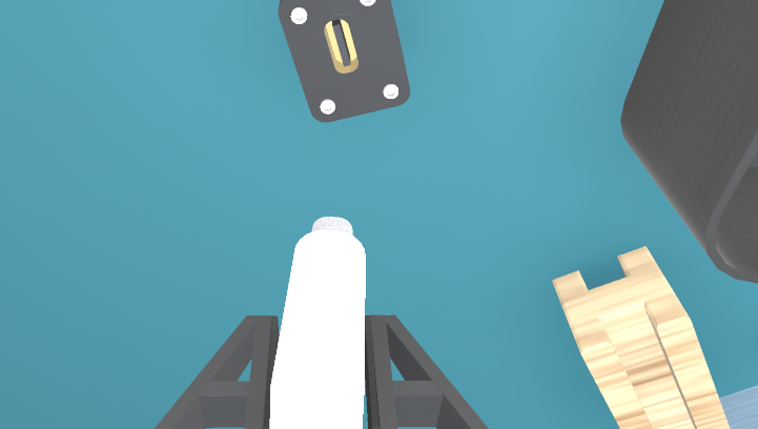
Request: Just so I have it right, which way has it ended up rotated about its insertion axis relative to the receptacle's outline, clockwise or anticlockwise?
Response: Clockwise
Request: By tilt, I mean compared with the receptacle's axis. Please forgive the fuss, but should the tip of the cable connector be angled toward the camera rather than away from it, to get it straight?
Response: Yes
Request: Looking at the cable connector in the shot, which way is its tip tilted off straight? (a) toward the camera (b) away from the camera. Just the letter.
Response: b
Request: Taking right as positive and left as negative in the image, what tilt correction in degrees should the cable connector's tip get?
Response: -3°
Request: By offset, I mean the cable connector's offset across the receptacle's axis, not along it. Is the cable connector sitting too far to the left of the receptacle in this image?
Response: Yes
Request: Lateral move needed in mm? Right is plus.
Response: 2 mm
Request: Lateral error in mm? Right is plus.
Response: -2 mm
